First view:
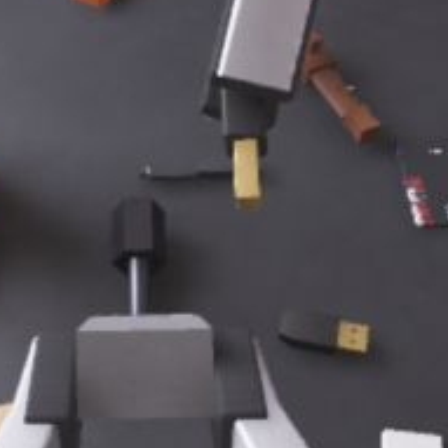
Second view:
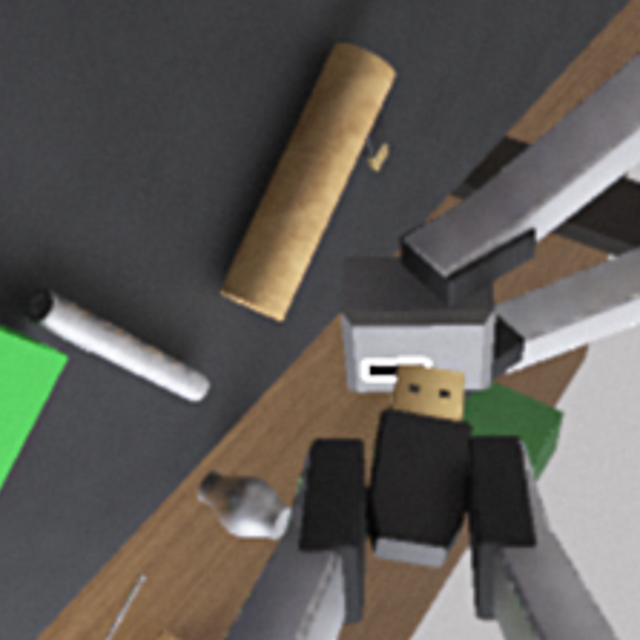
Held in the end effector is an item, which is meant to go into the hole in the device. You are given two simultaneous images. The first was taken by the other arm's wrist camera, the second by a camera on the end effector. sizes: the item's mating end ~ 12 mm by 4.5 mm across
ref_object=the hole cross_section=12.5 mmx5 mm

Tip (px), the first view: (249, 204)
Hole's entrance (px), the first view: (128, 316)
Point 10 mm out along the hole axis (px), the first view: (127, 268)
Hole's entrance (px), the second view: (396, 370)
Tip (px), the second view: (430, 373)
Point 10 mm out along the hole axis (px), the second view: (396, 407)
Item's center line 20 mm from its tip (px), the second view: (419, 467)
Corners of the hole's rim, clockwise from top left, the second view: (366, 362), (426, 361), (426, 377), (367, 378)
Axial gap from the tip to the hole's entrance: 21.9 mm
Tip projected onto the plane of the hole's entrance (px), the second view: (427, 285)
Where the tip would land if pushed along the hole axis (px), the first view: (252, 314)
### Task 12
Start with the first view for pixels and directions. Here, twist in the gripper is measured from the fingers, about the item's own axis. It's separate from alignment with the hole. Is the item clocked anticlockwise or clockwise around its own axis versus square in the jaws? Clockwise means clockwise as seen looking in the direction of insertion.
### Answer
Clockwise
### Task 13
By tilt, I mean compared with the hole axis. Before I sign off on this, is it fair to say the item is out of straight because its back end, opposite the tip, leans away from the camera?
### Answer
Yes
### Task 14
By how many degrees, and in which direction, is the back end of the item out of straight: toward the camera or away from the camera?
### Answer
6°, away from the camera
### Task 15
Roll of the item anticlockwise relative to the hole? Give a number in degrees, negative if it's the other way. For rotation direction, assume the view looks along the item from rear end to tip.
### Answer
-9
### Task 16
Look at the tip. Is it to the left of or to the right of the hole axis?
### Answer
Right
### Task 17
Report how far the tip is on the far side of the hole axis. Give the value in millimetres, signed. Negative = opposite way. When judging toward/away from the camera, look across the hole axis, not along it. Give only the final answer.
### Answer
-5.1
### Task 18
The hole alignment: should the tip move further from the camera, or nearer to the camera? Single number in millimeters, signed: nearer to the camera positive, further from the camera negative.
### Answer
-5.1
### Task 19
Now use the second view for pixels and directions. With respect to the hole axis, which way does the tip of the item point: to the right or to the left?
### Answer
Right
